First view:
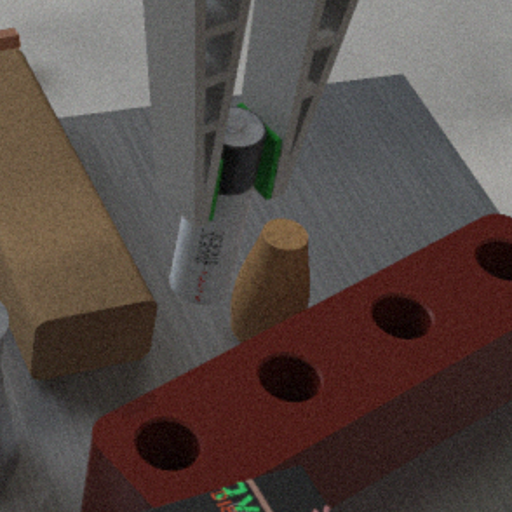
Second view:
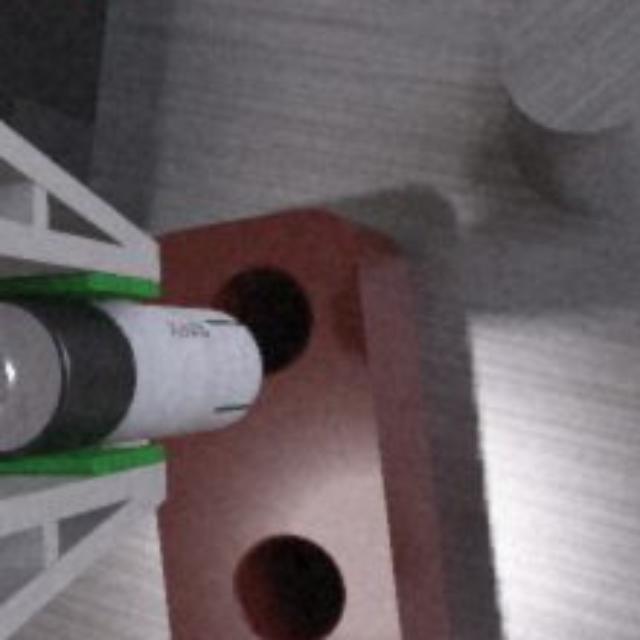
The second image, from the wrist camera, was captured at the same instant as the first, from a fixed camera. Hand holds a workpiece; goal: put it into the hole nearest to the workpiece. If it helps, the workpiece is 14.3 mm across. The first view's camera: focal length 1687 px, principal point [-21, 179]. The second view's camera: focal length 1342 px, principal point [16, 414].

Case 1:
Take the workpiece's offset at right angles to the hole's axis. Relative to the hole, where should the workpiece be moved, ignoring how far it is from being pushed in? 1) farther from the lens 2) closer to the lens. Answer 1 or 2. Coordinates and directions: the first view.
2

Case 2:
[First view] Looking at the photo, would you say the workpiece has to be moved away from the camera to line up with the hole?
No
